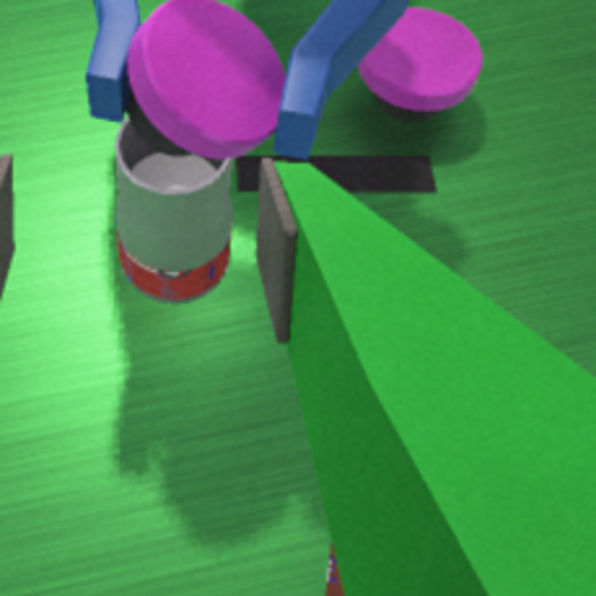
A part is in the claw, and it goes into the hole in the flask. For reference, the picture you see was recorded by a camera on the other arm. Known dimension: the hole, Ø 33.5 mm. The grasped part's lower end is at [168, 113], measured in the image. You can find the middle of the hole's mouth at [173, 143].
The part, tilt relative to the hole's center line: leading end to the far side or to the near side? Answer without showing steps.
Far side
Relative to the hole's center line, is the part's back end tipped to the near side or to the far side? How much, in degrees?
7° to the near side
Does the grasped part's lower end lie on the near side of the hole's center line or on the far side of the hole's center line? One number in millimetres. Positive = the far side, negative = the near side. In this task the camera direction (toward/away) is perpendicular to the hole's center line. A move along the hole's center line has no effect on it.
-1.9
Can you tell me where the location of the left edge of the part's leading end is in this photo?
[125, 101]
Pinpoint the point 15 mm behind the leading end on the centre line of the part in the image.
[194, 89]
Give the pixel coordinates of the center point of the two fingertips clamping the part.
[197, 116]
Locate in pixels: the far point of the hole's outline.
[172, 101]
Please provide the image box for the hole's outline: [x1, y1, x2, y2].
[119, 101, 228, 189]
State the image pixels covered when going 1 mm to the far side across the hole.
2.6
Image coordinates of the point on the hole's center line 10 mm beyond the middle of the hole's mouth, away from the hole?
[173, 124]
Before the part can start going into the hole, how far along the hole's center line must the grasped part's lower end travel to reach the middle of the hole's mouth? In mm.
17.8 mm
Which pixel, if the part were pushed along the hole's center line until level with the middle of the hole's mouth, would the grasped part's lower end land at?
[168, 148]
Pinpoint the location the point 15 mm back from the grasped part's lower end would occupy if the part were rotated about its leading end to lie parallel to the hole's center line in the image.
[167, 80]
